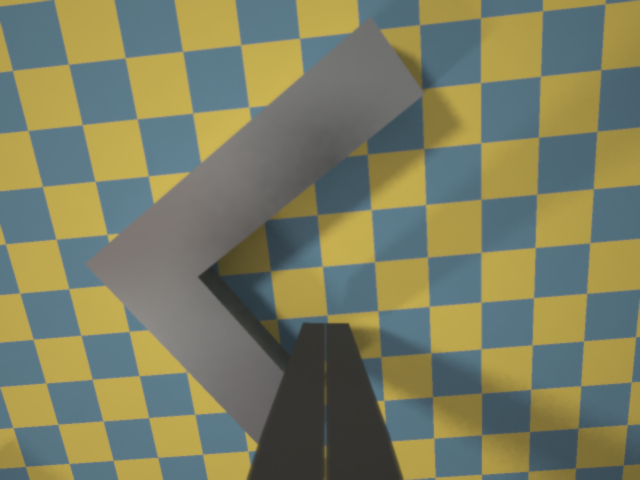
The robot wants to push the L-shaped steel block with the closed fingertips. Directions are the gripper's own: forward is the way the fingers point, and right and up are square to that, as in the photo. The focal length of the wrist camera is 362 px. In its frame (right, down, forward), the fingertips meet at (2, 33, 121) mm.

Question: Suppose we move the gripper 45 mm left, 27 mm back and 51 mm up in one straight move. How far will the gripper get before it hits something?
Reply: All the way

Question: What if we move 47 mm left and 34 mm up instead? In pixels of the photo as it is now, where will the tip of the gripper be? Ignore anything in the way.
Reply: (177, 236)

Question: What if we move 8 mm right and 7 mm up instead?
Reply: (349, 318)

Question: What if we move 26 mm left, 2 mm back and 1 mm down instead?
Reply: (246, 341)

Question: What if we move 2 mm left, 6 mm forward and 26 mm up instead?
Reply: (320, 256)

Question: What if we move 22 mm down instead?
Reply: (325, 396)
